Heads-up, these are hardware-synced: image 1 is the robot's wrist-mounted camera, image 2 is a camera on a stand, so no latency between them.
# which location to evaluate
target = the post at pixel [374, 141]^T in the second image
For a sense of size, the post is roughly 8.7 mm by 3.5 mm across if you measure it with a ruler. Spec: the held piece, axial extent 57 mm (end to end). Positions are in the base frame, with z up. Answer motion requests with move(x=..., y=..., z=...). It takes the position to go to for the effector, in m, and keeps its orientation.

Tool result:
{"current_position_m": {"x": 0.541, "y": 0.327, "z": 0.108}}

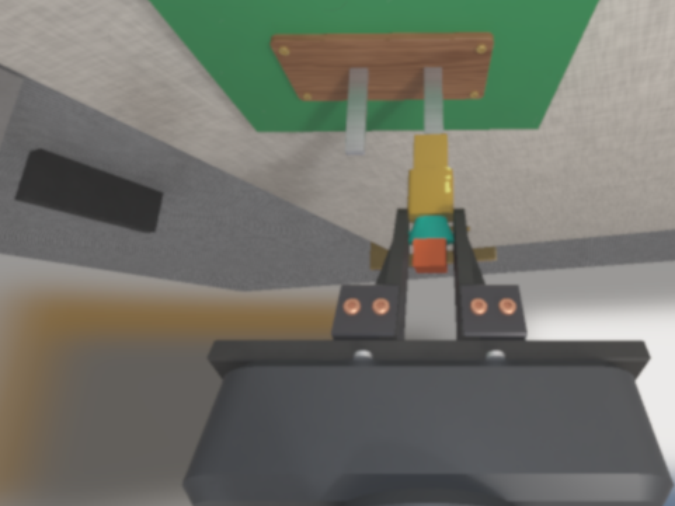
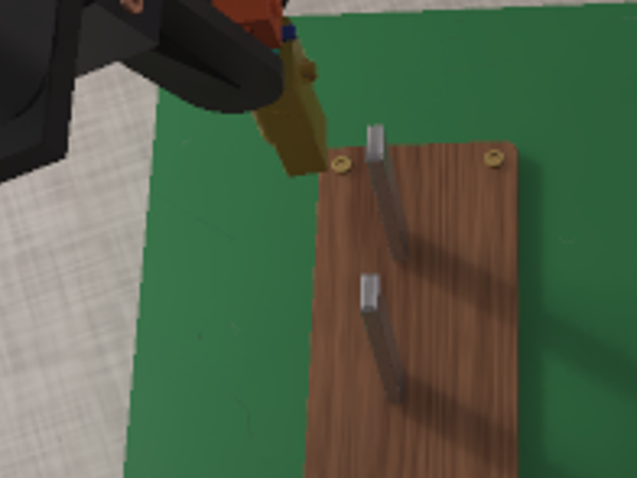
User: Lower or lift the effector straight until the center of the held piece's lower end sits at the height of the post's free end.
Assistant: move(x=0.541, y=0.327, z=0.108)
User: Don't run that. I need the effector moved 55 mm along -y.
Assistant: move(x=0.541, y=0.272, z=0.108)
